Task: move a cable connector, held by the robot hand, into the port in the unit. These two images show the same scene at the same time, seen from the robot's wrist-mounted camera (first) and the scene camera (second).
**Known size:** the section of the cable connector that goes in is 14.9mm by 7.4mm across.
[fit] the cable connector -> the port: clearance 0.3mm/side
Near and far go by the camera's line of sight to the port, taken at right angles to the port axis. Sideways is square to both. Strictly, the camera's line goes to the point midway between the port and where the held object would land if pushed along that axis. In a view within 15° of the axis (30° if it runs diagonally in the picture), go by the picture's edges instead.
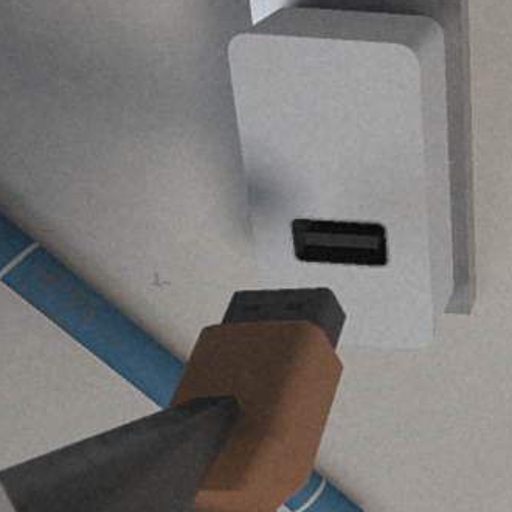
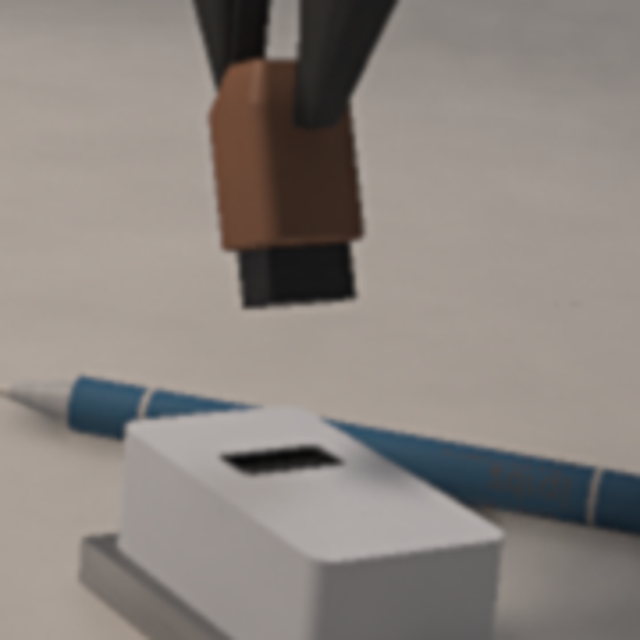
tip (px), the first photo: (290, 304)
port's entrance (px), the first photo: (339, 242)
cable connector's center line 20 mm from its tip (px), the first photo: (247, 421)
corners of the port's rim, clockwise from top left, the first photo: (290, 217), (384, 223), (388, 266), (295, 261)
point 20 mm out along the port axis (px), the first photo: (298, 302)
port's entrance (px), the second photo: (281, 460)
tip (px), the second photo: (300, 304)
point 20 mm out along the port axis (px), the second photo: (293, 318)
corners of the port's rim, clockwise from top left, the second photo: (217, 455), (315, 444), (346, 464), (246, 475)
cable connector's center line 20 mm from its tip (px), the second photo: (284, 155)
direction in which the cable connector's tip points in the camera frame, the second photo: [0.10, 0.99, -0.08]
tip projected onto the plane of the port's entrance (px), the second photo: (286, 461)
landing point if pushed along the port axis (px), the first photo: (337, 238)
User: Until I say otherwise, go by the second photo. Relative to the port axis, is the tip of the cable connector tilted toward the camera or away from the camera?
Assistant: toward
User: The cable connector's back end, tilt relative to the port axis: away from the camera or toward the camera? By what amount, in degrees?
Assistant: away, 18 deg
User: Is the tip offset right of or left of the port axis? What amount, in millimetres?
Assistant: right, 1 mm
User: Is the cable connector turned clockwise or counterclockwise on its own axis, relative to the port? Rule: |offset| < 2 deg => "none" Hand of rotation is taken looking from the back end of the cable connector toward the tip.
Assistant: counterclockwise
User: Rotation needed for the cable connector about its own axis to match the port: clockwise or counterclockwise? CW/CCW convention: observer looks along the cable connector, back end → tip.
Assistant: clockwise
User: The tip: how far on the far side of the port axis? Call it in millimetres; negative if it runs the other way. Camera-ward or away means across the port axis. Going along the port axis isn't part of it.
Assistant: -1
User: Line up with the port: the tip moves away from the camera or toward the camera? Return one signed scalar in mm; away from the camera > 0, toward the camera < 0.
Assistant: 1
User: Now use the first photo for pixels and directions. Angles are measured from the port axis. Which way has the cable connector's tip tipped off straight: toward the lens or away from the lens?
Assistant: Toward the lens, by 17°.
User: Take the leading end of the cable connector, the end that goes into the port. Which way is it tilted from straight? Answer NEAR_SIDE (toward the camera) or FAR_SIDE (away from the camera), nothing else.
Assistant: NEAR_SIDE
